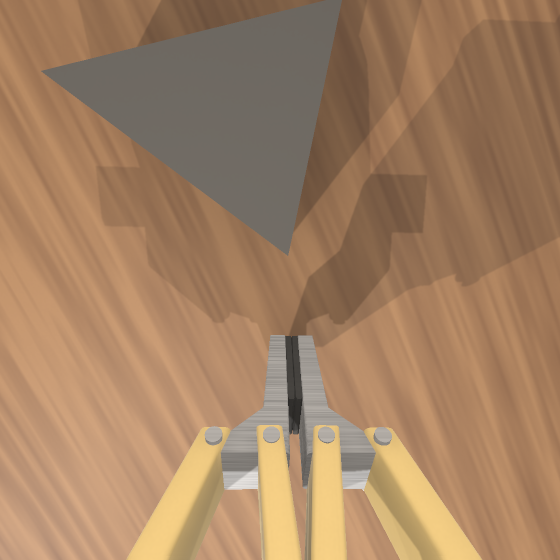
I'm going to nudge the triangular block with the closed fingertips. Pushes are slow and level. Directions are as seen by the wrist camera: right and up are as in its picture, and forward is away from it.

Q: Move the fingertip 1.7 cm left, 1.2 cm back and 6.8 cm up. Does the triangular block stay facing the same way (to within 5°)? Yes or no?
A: No
